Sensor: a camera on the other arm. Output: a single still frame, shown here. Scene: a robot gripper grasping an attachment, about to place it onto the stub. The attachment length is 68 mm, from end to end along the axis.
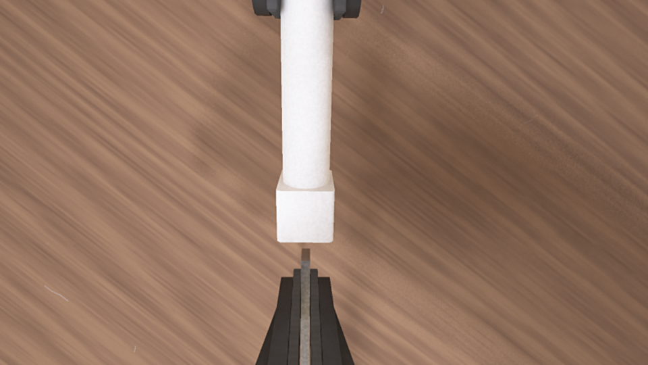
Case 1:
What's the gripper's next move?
It's lined up and straight, so guide it straight on.
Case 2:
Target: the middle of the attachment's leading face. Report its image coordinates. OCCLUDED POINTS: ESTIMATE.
[305, 227]
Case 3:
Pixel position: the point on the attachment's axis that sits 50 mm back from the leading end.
[307, 27]
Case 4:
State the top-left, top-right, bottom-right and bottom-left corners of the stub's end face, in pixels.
[301, 248], [310, 248], [310, 260], [300, 260]
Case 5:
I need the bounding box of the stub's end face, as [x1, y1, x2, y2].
[300, 248, 310, 260]
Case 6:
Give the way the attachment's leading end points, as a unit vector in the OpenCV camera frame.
[-0.02, 0.95, 0.32]
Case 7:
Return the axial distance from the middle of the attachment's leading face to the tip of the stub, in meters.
0.008 m
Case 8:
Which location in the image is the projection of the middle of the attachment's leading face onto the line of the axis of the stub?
[305, 227]
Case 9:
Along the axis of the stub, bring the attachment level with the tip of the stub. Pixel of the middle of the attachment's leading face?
[305, 254]
